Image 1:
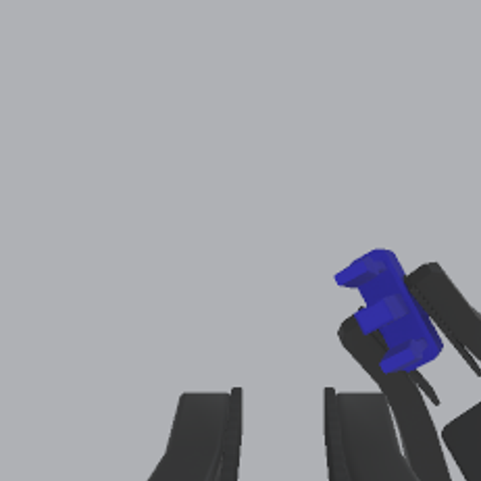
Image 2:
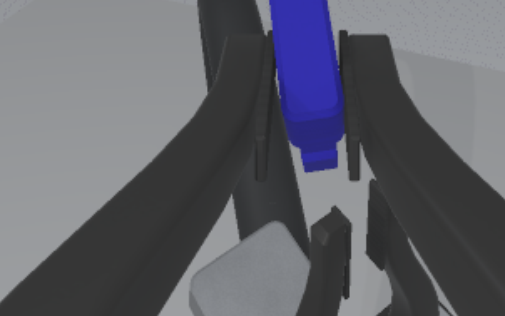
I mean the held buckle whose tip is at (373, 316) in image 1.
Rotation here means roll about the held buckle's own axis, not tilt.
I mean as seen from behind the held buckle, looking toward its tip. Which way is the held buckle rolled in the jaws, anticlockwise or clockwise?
Anticlockwise
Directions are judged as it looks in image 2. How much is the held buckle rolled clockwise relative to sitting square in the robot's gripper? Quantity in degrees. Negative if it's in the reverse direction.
-8
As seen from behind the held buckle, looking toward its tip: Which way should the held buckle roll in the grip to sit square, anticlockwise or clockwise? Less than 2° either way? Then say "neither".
Clockwise
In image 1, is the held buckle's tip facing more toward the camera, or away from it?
Toward
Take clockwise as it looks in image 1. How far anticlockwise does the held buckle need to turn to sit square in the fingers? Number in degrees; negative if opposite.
8
